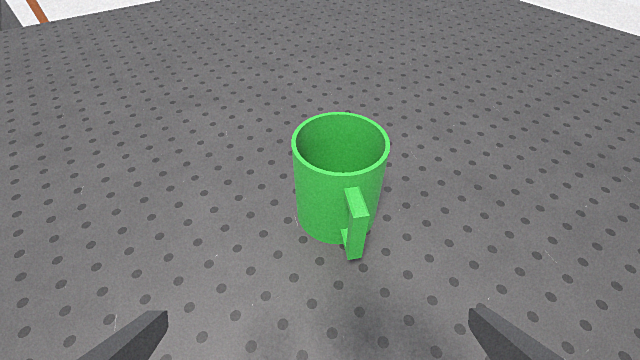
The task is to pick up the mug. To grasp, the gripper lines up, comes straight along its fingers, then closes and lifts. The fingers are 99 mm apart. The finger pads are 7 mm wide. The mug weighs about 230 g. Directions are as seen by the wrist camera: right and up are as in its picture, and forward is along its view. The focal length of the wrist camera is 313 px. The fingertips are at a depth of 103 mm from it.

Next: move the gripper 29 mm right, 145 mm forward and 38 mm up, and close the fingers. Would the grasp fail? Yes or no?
No

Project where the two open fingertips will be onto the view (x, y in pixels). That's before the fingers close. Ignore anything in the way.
(293, 189) and (418, 188)

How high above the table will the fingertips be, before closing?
73 mm
